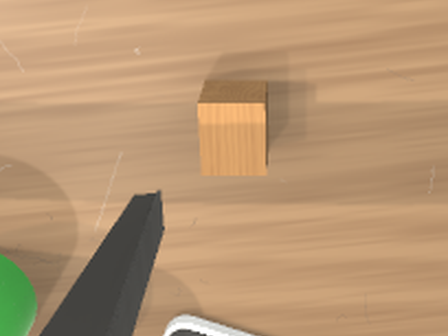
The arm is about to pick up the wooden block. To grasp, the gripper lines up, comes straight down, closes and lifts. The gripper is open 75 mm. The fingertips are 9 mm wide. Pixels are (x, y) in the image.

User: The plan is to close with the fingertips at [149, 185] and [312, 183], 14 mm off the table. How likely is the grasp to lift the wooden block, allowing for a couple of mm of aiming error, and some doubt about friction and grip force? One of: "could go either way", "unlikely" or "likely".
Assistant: unlikely
